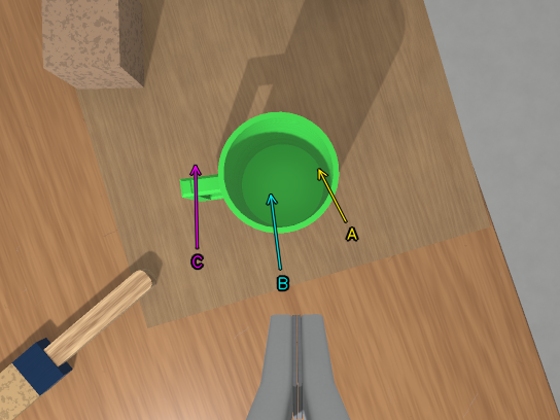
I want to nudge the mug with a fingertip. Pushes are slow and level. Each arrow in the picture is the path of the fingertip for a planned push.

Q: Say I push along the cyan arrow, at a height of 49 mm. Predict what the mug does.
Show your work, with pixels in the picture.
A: The push goes from (280, 269) to (270, 195).
In the picture, it goes mostly up.
The center of mass is at (272, 182).
The push's line passes through the center of mass.
Pushing up, through the center of mass, slides it with almost no turn.
Answer: It slides along with almost no turn.
